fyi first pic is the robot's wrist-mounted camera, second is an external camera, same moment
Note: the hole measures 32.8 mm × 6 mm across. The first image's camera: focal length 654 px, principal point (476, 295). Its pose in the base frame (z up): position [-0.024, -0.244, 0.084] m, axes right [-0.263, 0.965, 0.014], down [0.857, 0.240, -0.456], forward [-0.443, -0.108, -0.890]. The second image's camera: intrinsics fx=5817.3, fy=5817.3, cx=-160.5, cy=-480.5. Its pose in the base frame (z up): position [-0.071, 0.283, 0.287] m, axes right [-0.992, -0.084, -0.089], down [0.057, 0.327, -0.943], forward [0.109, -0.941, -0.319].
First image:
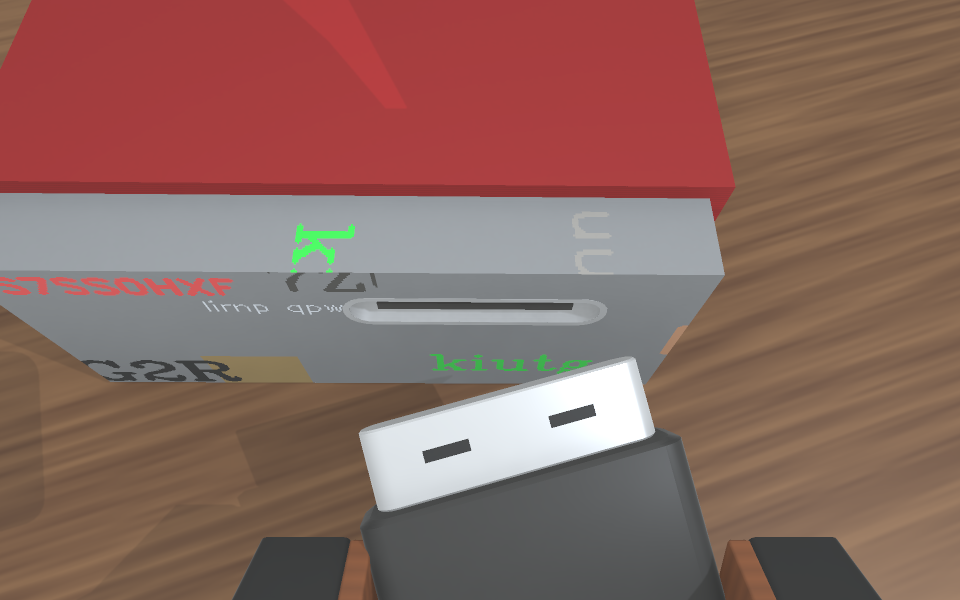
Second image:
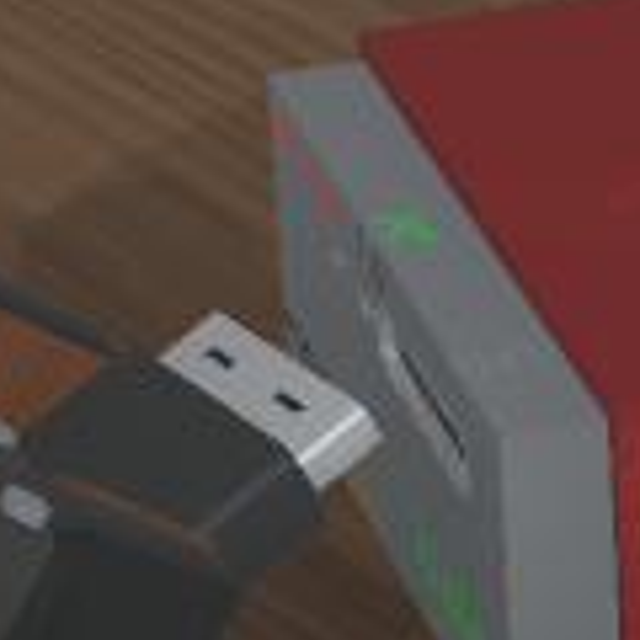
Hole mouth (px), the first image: (475, 312)
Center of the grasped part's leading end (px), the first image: (497, 393)
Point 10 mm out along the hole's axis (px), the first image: (475, 384)
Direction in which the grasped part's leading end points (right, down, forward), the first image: [-0.26, -0.97, 0.04]
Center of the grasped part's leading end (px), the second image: (297, 373)
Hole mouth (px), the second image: (422, 401)
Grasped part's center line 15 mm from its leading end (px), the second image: (184, 466)
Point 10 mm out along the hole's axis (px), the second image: (328, 417)
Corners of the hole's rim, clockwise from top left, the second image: (378, 306), (465, 446), (468, 500), (381, 358)
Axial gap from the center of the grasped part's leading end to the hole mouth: 13 mm
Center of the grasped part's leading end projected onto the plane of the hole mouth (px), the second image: (425, 352)
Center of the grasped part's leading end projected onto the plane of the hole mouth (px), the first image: (496, 288)

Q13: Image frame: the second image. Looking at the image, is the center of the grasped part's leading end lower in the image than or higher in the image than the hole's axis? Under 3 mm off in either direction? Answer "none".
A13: Higher

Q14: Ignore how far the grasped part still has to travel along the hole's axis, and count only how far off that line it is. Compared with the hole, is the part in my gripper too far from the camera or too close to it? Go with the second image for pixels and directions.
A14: It's too close to the camera.

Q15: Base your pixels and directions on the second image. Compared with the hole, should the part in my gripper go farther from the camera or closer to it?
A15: It should go farther from the camera.

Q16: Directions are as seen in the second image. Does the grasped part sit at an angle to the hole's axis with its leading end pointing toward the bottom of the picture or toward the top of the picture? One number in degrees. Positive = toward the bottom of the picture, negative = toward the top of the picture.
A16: -29

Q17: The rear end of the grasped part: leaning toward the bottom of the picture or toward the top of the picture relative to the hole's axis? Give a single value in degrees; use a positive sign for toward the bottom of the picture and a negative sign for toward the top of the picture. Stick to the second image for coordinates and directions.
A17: +29

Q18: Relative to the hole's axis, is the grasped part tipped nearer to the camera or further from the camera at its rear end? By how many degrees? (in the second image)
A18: Nearer, 3°

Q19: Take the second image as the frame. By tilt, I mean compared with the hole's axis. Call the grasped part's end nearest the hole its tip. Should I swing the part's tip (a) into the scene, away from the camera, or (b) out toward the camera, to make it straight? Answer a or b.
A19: b

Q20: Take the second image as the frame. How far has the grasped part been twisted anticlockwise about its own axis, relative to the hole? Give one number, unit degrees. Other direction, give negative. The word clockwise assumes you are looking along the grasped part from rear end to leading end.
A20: +1

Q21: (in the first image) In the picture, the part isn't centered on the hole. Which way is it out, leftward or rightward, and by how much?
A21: Rightward, 3 mm

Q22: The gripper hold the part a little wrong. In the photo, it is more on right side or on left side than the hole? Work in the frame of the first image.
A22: Right side

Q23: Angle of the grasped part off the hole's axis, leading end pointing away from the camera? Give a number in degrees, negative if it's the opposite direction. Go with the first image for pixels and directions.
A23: -25
